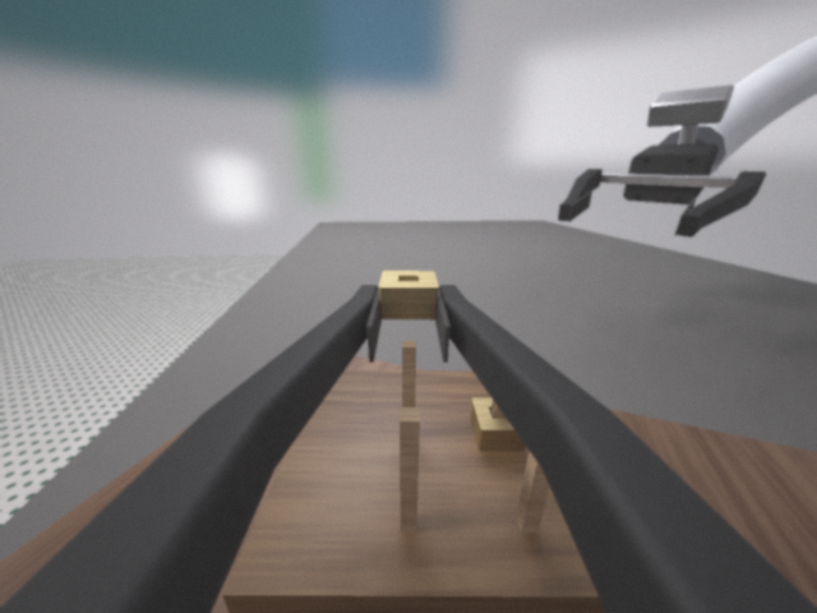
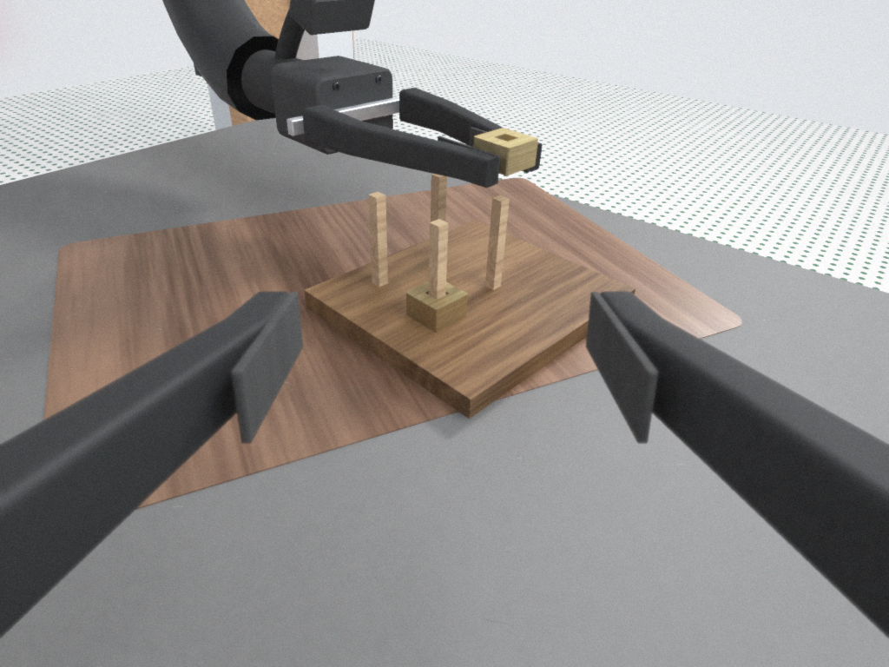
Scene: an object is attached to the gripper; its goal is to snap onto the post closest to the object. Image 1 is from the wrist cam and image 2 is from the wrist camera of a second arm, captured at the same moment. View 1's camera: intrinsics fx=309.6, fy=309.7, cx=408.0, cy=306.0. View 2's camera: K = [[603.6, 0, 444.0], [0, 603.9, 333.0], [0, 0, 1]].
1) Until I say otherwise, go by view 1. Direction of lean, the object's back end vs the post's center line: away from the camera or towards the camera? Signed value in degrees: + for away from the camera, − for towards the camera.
0
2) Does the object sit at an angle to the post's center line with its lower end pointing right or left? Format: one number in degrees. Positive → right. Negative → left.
0
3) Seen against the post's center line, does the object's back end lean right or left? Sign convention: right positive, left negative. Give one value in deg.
0
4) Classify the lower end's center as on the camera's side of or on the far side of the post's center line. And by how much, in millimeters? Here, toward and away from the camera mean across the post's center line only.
0.6 mm to the camera's side
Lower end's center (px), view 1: x=408, y=309
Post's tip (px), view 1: x=409, y=344
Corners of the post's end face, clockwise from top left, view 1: x=402, y=340, x=416, y=340, x=416, y=347, x=402, y=347
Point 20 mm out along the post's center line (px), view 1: x=409, y=305
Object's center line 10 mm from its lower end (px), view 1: x=408, y=288
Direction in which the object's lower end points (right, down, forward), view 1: [-0.01, 0.93, 0.38]
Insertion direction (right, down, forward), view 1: [-0.01, 0.93, 0.38]
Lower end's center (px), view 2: x=503, y=164
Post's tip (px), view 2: x=500, y=198
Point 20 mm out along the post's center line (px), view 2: x=504, y=162
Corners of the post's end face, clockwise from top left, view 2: x=492, y=198, x=500, y=195, x=509, y=198, x=501, y=201
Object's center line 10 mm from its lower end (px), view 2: x=505, y=146
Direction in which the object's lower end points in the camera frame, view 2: [-0.03, 0.82, 0.58]
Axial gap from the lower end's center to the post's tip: 18.5 mm
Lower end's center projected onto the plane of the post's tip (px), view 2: x=500, y=197
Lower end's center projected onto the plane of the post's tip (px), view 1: x=408, y=344
